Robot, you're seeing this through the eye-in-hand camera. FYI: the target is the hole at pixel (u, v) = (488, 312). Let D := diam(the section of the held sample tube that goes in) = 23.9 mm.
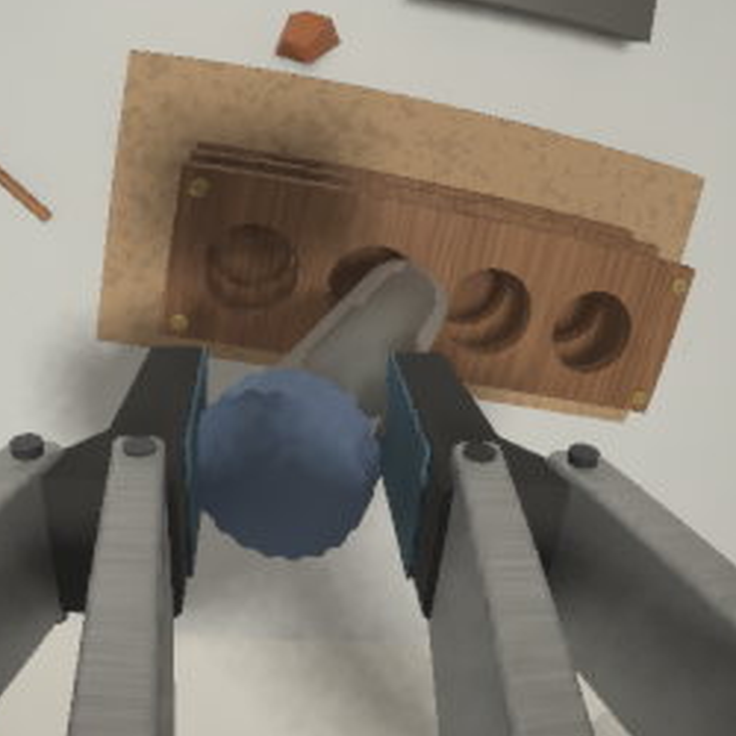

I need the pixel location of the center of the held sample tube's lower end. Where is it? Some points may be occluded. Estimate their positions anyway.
[403, 302]
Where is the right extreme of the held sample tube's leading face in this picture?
[442, 307]
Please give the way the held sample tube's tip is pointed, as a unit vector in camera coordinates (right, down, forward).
[0.35, -0.37, 0.86]
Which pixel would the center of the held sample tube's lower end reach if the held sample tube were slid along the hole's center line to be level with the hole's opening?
[400, 296]
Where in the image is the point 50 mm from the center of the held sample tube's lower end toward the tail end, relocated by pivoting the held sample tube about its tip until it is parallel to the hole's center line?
[442, 380]
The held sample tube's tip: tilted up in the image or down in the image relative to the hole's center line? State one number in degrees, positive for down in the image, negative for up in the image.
+2
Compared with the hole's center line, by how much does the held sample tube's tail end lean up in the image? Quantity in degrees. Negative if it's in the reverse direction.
+2
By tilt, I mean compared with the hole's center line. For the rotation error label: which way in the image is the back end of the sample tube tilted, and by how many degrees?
Left, 21°
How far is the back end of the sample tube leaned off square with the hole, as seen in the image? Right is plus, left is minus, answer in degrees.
-21°
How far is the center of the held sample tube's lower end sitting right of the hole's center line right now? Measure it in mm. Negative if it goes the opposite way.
-25.7
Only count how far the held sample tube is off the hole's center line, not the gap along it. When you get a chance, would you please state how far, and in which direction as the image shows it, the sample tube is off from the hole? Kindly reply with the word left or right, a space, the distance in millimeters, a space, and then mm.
left 25.7 mm
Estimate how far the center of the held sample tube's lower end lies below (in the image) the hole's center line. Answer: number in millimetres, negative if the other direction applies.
-4.3
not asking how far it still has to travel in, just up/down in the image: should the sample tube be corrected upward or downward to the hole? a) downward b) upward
a
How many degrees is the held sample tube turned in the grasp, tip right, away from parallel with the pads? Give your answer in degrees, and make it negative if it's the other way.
+21
